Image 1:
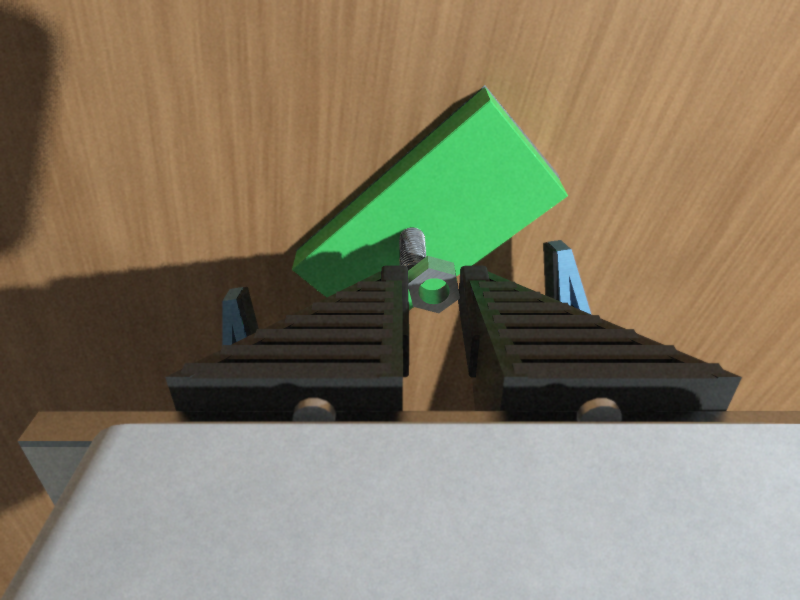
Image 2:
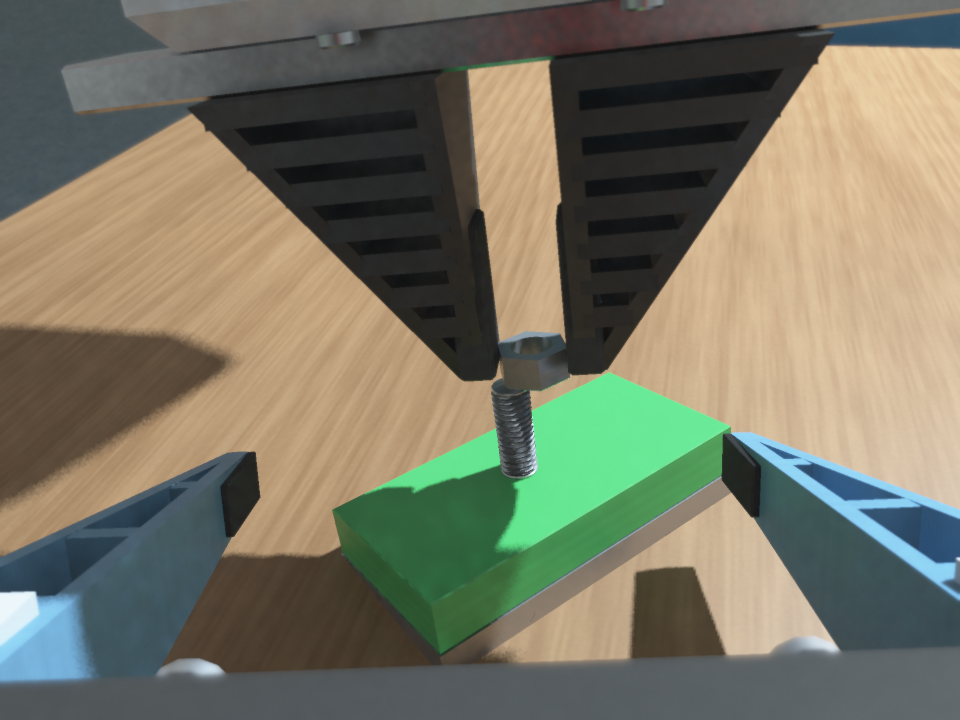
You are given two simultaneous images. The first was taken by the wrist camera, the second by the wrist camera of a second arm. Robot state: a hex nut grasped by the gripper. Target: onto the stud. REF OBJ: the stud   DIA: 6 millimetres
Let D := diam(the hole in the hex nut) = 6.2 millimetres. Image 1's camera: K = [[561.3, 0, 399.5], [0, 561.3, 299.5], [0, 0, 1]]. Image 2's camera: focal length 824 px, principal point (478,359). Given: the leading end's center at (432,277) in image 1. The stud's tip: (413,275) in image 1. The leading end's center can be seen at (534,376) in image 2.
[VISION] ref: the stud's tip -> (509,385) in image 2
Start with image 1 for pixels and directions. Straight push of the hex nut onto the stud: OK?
Not yet. Tilt the hex nut's tail end 2° to the far side, pivoting on its leading end. Shift the hex nut 3.9 mm left. Then slide it straight on.
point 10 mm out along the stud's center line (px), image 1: (415,304)
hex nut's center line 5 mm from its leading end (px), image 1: (434,291)
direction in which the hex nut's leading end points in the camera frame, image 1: [0.00, -0.57, 0.82]
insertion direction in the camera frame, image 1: [-0.01, -0.60, 0.80]
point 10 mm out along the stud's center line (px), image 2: (502,324)
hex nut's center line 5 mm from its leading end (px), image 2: (531,345)
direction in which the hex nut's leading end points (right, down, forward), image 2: [0.12, 0.90, 0.42]
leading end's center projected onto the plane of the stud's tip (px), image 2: (535,382)
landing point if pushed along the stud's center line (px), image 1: (432,274)
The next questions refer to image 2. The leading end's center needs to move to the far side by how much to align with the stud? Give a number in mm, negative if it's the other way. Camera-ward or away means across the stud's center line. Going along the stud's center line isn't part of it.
0.2
